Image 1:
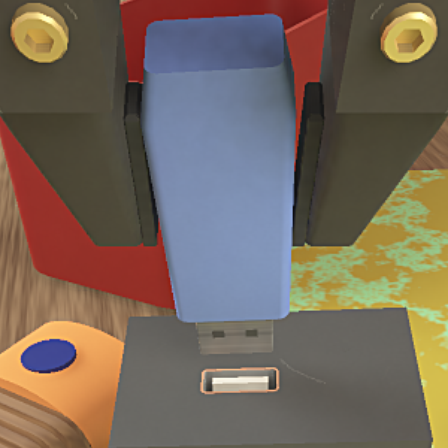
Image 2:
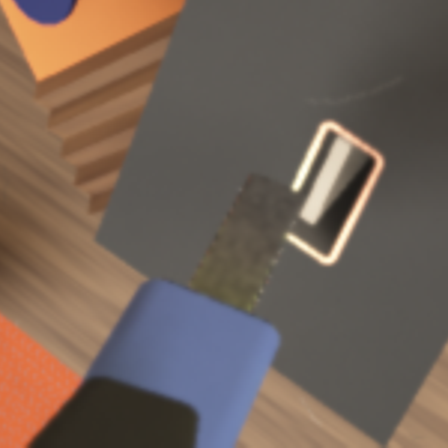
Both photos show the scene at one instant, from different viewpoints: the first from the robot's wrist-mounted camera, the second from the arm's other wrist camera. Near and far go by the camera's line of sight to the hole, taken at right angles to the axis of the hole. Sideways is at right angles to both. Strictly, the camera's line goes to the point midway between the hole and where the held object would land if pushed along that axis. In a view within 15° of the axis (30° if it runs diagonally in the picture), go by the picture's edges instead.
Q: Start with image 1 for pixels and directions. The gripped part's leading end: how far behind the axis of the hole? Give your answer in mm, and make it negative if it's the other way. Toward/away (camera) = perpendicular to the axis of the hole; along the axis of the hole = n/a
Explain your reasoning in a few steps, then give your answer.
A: Image 1: leading end at [236, 342], hole at [239, 380]
Image 2: leading end at [256, 233], hole at [328, 194]
Let g be the gap along the axis, d the offset away from image 1's camera, and s the offset to the right in image 1
s ≈ -0.1 mm
In image 1 it looks 6.2 mm out along the axis: 0.71 g + 0.7 d = 6.2
In image 2 it looks -2.2 mm across the axis (right is positive): -0.97 d - 0.24 s = -2.2
Solving: g = 6.5 mm, d = 2.3 mm
So: 2.3

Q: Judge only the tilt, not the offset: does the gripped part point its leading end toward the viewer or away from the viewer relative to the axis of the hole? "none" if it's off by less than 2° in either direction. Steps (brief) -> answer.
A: If it were straight, the gripped part would be seen about 48° from end-on
It's seen about 35° from end-on
Its tail end leans 48 - 35 = 13° toward the viewer, so its leading end points away from the viewer
So: Away
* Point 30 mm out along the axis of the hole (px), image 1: [229, 225]
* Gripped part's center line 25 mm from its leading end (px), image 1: [228, 235]
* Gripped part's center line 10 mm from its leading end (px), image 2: [197, 348]
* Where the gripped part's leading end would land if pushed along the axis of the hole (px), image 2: [304, 180]
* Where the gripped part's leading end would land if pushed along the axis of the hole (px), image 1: [238, 371]

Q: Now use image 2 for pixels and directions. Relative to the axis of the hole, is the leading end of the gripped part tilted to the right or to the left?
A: Left

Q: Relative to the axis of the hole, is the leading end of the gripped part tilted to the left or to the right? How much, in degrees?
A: 13° left
